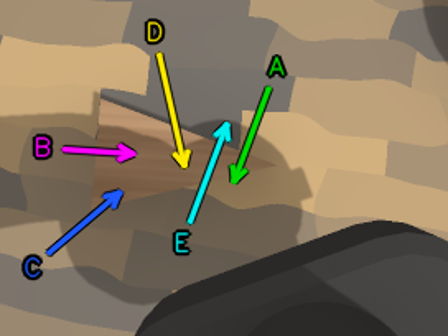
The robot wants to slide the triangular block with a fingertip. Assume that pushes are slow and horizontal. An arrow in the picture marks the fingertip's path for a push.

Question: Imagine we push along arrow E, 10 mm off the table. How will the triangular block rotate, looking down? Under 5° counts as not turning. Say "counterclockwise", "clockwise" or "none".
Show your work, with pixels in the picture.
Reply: The push goes from (190, 221) to (226, 124).
In the picture, it goes mostly up.
The center of mass is at (160, 157).
The push's line passes right of the center of mass.
Pushing up, right of the center of mass, turns it counterclockwise.
Answer: counterclockwise
